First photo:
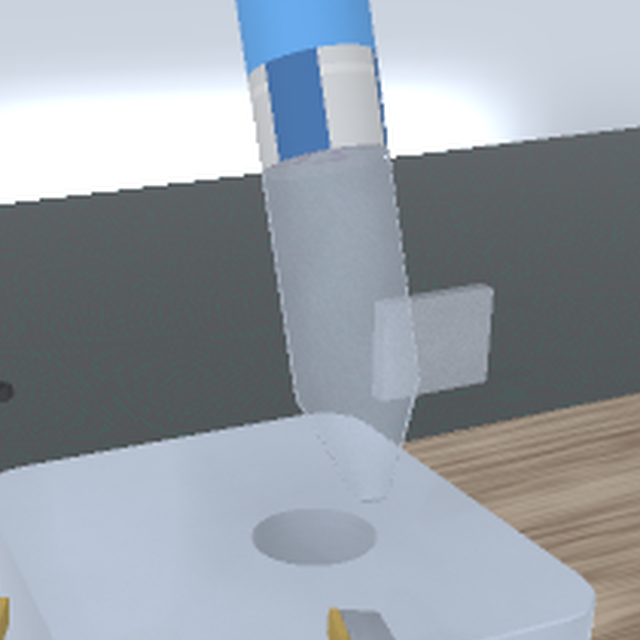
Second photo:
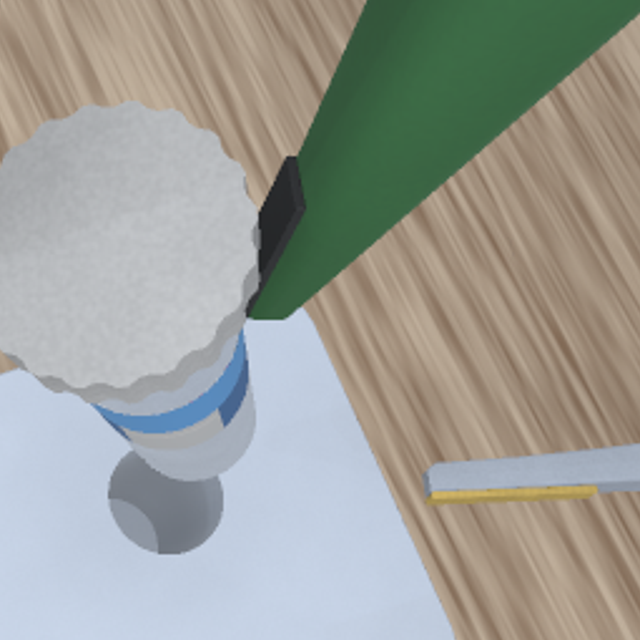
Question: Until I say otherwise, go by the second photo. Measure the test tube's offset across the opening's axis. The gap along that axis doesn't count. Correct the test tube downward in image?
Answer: Yes
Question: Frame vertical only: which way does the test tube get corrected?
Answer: Toward the bottom
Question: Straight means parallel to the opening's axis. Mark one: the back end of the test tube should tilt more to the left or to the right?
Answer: right
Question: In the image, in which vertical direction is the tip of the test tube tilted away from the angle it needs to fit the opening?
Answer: Up
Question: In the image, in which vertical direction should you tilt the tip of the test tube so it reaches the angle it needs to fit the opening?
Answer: Down
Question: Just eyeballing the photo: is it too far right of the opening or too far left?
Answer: It's too far right.
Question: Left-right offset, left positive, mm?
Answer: -5 mm
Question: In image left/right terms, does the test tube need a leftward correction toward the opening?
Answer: Yes
